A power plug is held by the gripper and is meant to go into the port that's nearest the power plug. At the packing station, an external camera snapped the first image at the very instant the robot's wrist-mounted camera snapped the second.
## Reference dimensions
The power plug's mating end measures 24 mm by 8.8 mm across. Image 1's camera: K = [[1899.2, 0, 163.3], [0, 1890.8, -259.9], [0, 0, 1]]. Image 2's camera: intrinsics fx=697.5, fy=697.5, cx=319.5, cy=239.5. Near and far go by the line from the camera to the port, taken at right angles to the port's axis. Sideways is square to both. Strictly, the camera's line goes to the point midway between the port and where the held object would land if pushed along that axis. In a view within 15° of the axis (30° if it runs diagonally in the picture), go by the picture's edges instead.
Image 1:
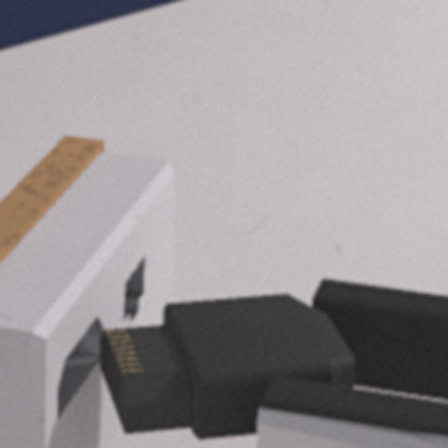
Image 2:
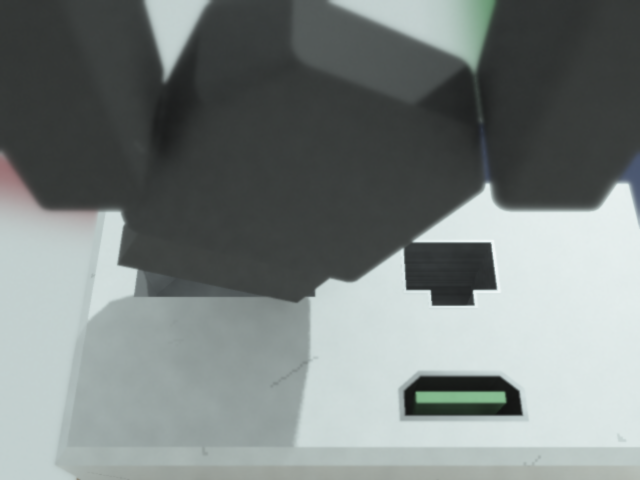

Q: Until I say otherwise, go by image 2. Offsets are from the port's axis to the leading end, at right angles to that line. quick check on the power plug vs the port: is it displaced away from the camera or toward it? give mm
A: toward the camera, 0.9 mm

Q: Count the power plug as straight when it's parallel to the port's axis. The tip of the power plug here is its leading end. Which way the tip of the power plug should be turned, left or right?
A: It should be turned to the right.

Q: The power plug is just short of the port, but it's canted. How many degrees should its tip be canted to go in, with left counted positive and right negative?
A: -27°

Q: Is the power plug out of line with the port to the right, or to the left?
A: left
